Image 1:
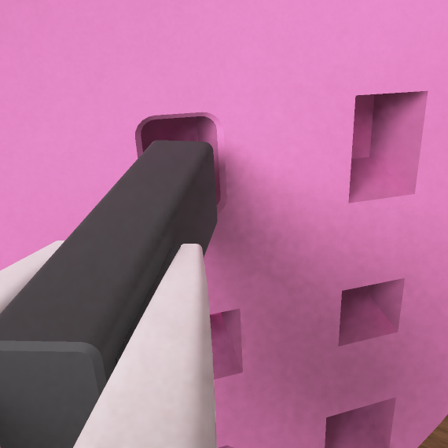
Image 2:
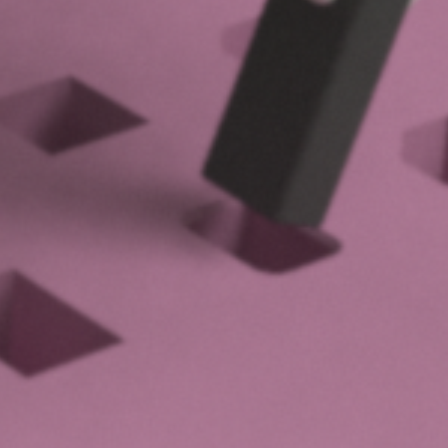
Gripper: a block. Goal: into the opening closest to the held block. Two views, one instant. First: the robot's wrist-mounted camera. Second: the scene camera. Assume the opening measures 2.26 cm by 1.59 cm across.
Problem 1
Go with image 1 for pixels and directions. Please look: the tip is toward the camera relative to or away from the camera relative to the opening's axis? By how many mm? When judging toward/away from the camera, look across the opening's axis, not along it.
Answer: Away, 1.2 mm
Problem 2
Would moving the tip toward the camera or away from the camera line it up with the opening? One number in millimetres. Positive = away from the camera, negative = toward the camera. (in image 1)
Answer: -1.2
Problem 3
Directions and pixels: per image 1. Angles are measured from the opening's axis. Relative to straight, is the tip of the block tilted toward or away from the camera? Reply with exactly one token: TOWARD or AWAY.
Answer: AWAY
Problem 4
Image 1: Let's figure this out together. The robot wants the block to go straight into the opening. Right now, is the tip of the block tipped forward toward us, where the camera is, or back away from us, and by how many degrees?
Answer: Back away from us, 7.9 degrees.
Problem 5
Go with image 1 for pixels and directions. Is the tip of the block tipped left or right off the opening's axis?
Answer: Right
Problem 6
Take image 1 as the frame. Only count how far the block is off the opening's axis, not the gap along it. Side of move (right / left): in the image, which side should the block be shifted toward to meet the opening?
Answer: Right
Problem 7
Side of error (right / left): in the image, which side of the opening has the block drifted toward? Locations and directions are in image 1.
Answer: Left
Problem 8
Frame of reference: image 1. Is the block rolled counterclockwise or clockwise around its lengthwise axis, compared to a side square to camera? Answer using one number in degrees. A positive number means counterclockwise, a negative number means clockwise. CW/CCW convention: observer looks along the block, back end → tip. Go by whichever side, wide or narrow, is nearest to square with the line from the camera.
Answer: +31.1
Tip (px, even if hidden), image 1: (185, 184)
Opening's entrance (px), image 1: (183, 169)
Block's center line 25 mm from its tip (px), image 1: (153, 239)
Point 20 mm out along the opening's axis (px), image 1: (200, 208)
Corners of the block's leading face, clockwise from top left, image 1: (153, 142), (210, 143), (215, 223), (162, 221)
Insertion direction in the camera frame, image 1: [-0.39, -0.45, 0.81]
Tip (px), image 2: (259, 202)
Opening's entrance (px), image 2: (261, 233)
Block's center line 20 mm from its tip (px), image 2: (303, 88)
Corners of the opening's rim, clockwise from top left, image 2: (179, 219), (251, 193), (343, 247), (271, 274)
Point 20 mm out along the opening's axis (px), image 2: (269, 122)
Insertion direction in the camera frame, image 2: [-0.06, 0.81, 0.59]
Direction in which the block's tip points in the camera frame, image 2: [-0.35, 0.86, 0.36]
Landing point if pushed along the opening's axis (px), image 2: (257, 229)
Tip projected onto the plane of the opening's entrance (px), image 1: (182, 175)
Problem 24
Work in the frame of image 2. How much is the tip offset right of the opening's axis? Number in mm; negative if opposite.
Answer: -0.6
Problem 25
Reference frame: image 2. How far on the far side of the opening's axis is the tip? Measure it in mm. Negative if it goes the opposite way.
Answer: +1.3
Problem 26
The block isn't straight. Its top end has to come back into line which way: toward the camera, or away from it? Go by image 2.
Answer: toward
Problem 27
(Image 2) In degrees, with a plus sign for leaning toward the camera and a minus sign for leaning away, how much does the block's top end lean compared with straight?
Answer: -13.8°
